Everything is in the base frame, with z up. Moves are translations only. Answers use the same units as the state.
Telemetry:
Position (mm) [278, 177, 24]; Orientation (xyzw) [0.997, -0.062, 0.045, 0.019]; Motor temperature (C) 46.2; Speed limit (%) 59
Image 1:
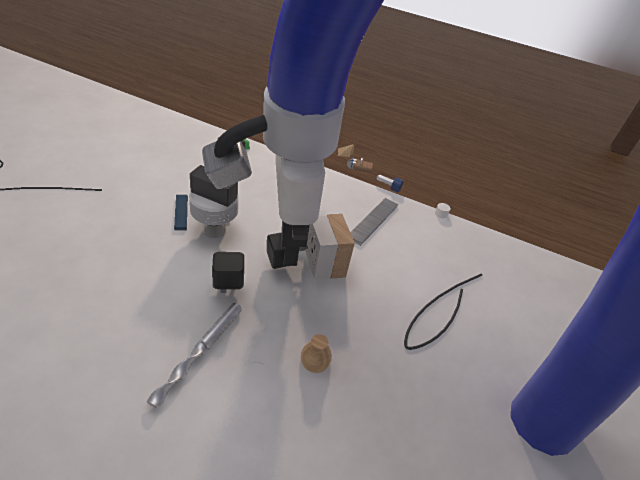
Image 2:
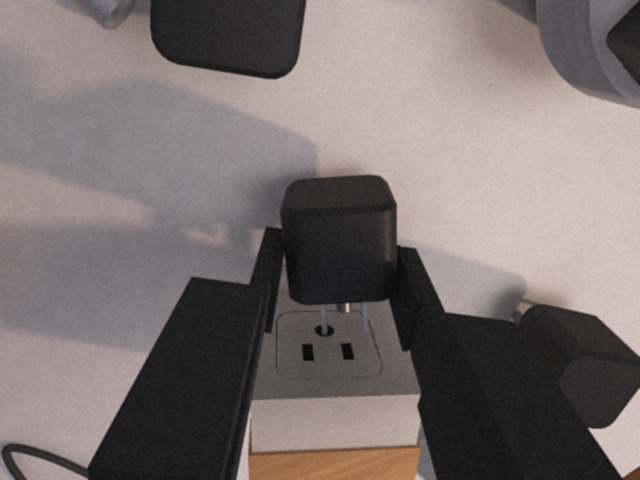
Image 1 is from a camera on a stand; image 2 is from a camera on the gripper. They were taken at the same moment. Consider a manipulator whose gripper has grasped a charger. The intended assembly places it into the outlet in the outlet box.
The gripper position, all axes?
[278, 177, 24]
